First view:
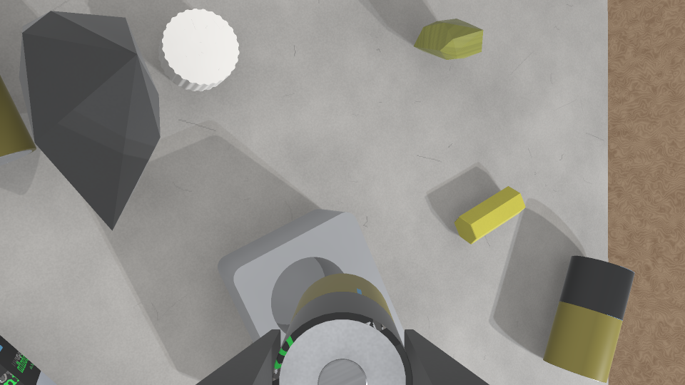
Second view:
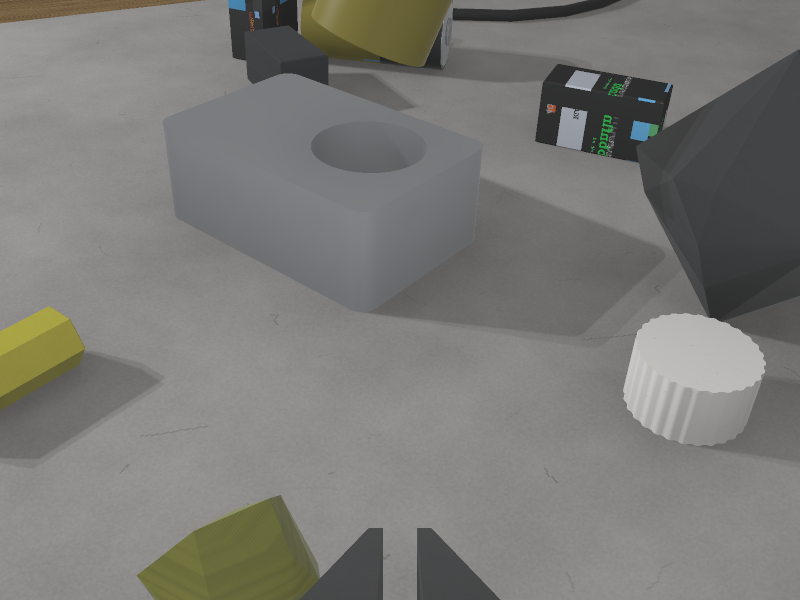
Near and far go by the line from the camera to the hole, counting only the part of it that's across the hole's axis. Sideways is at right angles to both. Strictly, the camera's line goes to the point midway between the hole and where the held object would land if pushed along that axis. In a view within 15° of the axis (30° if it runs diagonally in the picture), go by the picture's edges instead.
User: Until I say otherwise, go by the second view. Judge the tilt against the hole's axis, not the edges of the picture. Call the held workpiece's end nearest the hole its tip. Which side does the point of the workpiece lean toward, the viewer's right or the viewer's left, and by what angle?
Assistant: The viewer's left, 22°

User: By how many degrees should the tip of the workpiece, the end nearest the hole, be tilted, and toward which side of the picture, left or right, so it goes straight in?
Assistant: 22° to the right

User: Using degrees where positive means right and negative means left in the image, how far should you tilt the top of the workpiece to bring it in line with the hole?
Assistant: -22°

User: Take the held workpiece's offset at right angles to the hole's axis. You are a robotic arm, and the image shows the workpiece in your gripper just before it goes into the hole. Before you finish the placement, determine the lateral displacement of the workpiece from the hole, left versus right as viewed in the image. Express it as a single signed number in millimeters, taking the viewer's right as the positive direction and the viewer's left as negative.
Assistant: -0.7 mm

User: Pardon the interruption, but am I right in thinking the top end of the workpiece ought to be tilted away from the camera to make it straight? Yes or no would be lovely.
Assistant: No

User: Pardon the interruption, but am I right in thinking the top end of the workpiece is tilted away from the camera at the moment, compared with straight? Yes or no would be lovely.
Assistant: Yes

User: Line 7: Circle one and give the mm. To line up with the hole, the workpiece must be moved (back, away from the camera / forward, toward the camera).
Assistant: Forward, toward the camera, 1.4 mm

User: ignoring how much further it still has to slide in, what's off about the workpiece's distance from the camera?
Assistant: it's too far
